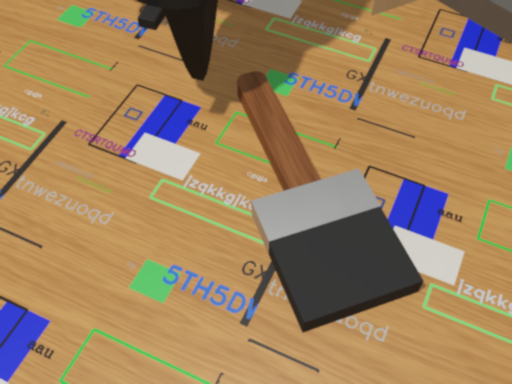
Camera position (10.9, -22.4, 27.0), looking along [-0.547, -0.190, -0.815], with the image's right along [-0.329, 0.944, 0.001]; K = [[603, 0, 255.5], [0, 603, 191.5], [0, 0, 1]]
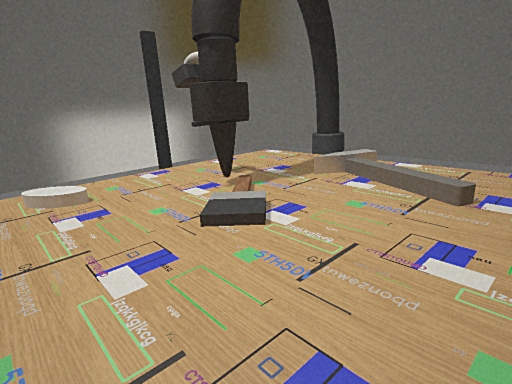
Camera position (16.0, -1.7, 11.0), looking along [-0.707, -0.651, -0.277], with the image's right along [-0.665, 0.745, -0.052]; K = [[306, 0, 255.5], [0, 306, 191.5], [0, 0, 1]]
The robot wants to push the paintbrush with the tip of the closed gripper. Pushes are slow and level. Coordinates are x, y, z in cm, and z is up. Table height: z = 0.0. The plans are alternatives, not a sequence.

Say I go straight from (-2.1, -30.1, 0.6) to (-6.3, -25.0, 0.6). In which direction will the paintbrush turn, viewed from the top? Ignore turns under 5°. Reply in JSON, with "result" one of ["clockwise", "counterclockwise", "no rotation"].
{"result": "counterclockwise"}

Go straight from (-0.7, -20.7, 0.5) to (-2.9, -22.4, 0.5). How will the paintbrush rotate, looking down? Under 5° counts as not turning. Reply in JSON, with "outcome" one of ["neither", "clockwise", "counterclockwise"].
{"outcome": "neither"}

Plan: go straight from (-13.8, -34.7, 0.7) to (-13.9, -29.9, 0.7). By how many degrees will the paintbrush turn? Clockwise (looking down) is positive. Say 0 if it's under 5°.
13

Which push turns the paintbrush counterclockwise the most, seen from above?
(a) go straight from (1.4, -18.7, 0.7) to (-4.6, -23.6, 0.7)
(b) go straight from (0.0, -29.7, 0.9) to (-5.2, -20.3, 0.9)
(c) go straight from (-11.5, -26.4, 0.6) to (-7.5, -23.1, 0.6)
(b)

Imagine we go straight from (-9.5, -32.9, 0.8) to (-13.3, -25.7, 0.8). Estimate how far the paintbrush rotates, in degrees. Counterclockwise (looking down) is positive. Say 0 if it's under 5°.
-33

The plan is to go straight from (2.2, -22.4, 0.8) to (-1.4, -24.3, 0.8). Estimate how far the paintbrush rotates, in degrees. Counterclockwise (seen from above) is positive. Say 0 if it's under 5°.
0

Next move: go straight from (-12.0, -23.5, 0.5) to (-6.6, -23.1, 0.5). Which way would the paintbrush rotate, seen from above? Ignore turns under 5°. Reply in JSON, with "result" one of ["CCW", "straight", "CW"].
{"result": "CW"}

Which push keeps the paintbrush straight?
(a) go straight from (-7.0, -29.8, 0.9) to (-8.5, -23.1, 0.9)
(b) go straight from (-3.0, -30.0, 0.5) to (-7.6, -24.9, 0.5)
(b)

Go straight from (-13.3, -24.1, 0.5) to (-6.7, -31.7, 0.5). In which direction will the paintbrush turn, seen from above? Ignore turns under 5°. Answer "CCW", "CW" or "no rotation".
CCW

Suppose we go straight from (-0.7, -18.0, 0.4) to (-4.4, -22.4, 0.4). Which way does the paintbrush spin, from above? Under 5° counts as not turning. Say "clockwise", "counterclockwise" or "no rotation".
no rotation

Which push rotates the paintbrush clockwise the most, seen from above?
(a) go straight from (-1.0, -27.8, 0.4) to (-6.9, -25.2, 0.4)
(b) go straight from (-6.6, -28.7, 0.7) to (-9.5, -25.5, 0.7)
(b)
